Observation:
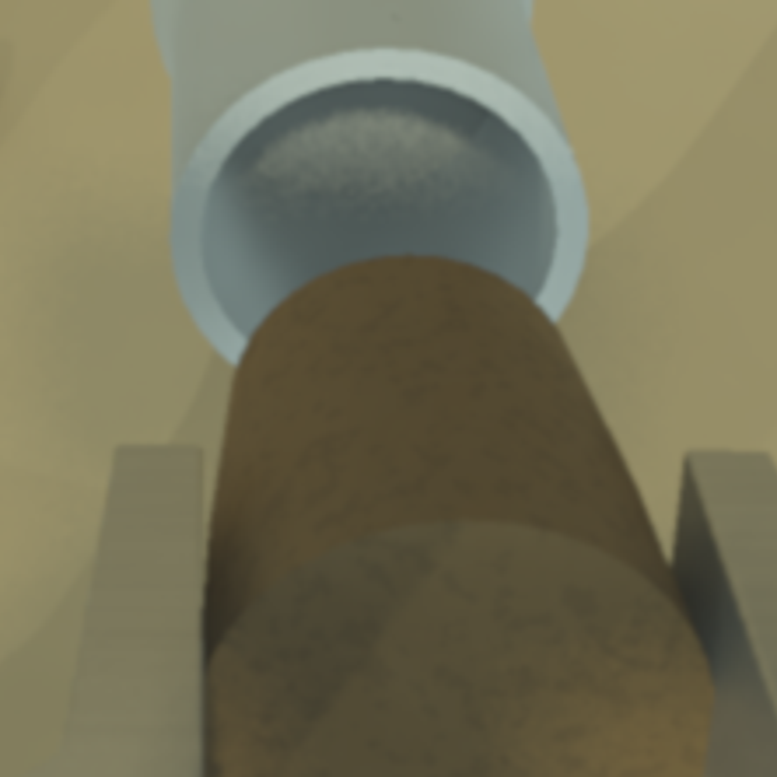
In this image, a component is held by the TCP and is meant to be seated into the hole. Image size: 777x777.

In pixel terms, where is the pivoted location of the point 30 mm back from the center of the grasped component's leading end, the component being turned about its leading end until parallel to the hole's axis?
[449, 701]
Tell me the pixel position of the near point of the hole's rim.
[354, 79]
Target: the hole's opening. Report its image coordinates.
[378, 237]
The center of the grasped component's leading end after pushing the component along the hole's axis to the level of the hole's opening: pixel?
[377, 238]
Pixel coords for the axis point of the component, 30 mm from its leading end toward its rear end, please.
[449, 701]
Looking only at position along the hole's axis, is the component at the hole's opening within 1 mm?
No
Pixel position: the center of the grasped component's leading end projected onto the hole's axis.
[404, 403]
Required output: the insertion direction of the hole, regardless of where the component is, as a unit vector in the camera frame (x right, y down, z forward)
[0.01, -0.41, 0.91]
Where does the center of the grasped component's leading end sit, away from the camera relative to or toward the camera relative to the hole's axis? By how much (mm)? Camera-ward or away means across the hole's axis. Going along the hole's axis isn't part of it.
Away, 0.1 mm
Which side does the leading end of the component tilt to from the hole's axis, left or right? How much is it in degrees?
0°
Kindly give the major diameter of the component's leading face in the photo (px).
348 px
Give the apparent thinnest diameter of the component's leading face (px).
288 px
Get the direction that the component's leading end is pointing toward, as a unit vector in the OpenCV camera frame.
[0.01, -0.41, 0.91]
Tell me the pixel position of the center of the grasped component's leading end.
[403, 404]
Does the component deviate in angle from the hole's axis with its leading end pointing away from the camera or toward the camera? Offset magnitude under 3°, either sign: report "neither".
neither
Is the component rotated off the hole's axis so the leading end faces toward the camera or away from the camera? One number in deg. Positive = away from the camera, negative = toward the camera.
0
